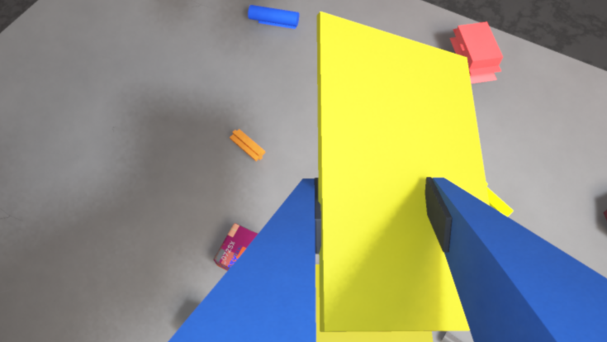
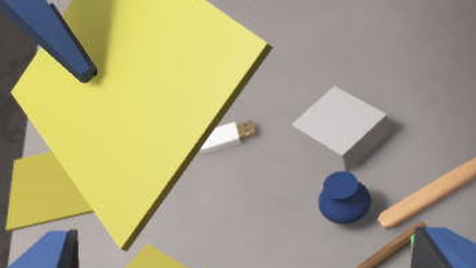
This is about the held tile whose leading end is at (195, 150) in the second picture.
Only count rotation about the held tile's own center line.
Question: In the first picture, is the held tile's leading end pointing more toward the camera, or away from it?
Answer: away

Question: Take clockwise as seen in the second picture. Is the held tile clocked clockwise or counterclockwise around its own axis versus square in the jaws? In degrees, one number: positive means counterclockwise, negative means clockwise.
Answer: 27

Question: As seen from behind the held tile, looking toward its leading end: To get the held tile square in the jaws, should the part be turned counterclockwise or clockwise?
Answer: counterclockwise
